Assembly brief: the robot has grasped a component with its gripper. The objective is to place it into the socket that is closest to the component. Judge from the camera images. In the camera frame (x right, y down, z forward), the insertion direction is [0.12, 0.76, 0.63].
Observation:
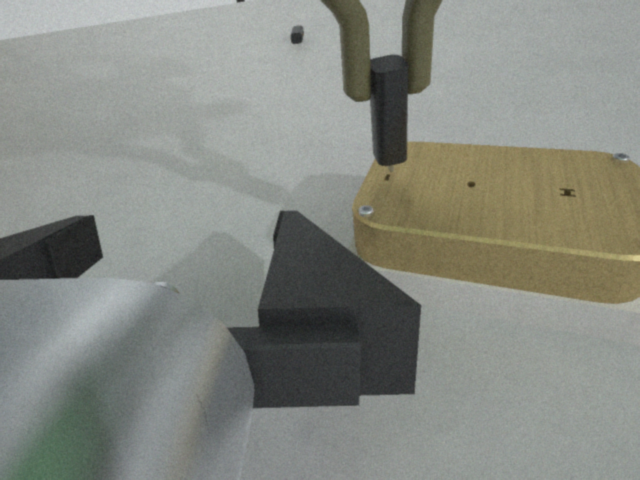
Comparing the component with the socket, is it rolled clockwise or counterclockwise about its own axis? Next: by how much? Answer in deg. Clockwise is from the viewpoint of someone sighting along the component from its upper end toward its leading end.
Can't tell exactly from this view: probably between 14 deg counterclockwise and 53 deg counterclockwise. I'd look again from closer, or from another side.

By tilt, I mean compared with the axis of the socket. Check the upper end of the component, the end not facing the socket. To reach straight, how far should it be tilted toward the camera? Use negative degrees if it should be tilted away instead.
-4°

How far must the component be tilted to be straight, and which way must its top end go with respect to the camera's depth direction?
4 degrees, top end away from the camera

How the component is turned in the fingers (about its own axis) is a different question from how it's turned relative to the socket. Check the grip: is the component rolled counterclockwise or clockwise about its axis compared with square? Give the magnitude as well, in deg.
Can't tell exactly from this view: somewhere between 26 deg clockwise and 13 deg counterclockwise. A closer look or another angle would help.

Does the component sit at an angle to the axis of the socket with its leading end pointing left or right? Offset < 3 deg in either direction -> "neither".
neither

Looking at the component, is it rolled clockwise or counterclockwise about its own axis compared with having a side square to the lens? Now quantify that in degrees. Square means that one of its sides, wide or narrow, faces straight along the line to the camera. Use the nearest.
Hard to tell from this view: probably between 8 deg clockwise and 31 deg counterclockwise. A closer look or another angle would help.
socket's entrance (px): (387, 177)
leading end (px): (390, 169)
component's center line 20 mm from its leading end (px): (388, 109)
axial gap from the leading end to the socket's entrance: 2.1 mm
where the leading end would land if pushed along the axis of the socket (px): (390, 175)
